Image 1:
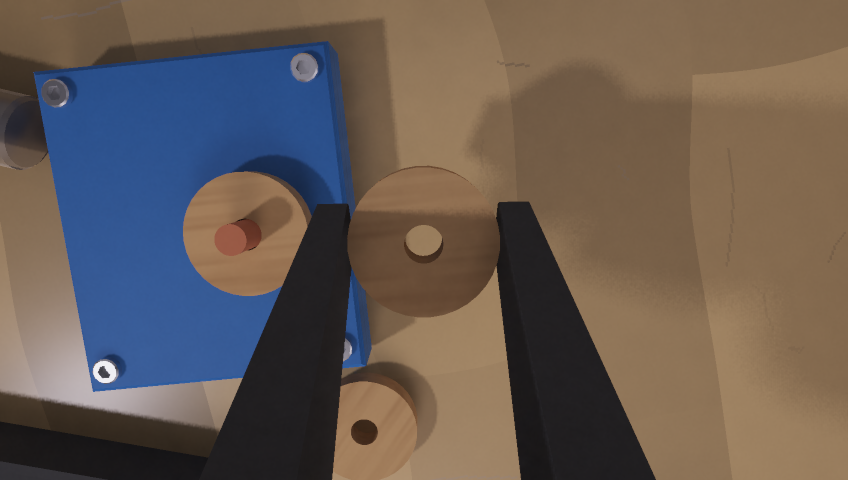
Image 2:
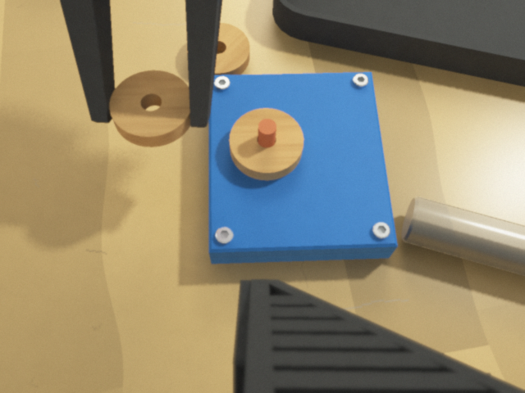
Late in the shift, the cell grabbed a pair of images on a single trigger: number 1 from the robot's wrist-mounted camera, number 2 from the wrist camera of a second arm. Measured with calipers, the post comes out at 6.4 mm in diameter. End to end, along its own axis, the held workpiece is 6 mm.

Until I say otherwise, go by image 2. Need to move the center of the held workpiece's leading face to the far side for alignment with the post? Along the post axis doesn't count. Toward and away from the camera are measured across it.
No
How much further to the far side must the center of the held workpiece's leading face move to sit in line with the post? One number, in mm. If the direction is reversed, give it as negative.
-6.3
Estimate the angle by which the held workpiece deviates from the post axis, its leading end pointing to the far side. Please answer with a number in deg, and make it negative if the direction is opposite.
-3
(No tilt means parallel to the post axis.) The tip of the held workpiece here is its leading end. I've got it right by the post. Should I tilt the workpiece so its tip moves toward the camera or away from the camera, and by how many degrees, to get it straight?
Tip away from the camera, 3°
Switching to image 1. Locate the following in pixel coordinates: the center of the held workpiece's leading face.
(423, 237)
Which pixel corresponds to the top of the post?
(230, 240)
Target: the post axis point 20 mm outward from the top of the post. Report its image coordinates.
(186, 255)
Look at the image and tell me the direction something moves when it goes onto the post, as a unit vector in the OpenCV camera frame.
[0.00, -0.13, 0.99]
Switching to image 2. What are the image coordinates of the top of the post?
(267, 126)
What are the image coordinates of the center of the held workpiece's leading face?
(154, 114)
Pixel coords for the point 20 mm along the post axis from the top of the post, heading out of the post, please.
(269, 93)
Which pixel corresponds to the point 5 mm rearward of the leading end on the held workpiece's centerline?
(151, 105)
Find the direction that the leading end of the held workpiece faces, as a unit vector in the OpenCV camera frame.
[-0.02, 0.46, 0.89]
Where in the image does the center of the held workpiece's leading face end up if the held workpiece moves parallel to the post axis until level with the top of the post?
(156, 122)
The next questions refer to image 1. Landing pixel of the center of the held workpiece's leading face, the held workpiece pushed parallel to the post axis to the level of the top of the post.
(423, 234)
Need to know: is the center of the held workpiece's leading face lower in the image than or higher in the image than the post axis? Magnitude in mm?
Higher, 1.2 mm
